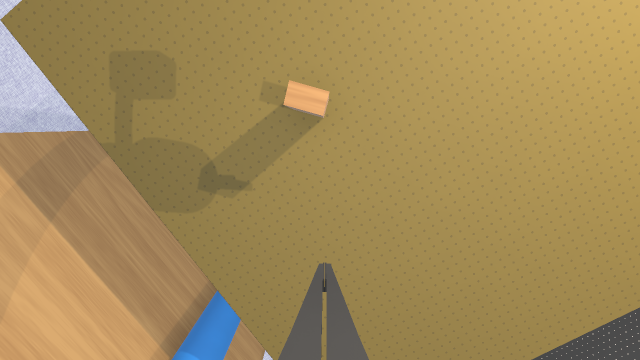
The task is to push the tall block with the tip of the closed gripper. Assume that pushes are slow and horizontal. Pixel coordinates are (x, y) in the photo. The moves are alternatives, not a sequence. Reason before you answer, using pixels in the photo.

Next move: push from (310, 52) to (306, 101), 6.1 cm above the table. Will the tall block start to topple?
Center of mass: (308, 101)
The push is 6.1 cm up, and the edge of the base is 1.2 cm past the center of mass.
Tipping takes table friction over about 0.2, and most tables have more.
Answer: Yes.

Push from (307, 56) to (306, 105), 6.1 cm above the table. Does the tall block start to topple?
Center of mass: (308, 101)
The push is 6.1 cm up, and the edge of the base is 1.2 cm past the center of mass.
Tipping takes table friction over about 0.2, and most tables have more.
Answer: Yes.
